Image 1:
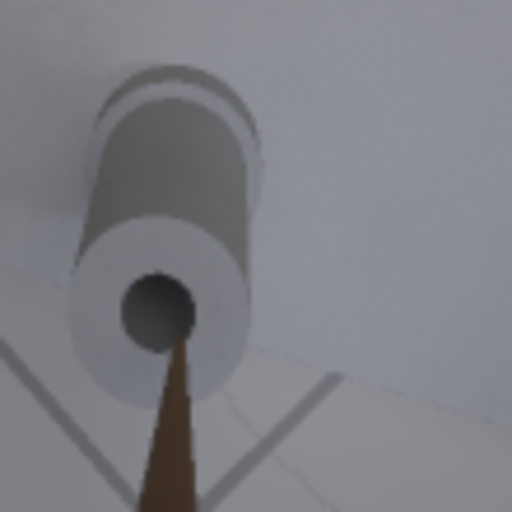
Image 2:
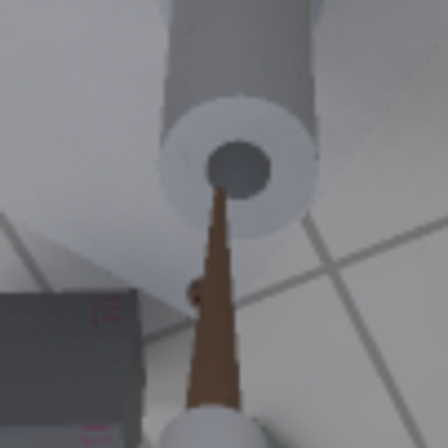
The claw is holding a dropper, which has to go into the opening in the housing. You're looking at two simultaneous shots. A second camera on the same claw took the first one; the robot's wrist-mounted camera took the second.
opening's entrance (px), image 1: (158, 312)
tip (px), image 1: (179, 343)
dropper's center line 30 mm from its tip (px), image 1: (169, 481)
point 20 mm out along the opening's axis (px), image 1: (149, 392)
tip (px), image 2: (219, 190)
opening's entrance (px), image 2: (238, 170)
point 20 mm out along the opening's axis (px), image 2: (237, 260)
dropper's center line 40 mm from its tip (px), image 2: (213, 395)
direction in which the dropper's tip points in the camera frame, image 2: [0.01, -0.67, 0.74]
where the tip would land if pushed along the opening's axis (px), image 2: (220, 161)
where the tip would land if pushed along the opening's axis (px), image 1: (181, 318)
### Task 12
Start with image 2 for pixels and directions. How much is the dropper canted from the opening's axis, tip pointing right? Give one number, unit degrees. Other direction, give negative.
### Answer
0
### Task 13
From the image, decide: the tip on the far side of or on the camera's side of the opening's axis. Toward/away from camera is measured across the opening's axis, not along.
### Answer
camera's side
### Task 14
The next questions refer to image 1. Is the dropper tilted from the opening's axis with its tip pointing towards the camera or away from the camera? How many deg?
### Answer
0 degrees
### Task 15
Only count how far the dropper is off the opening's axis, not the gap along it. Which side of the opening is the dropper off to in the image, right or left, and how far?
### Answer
Right, 2.4 mm
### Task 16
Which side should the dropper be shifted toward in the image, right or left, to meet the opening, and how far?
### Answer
Left, 2.4 mm
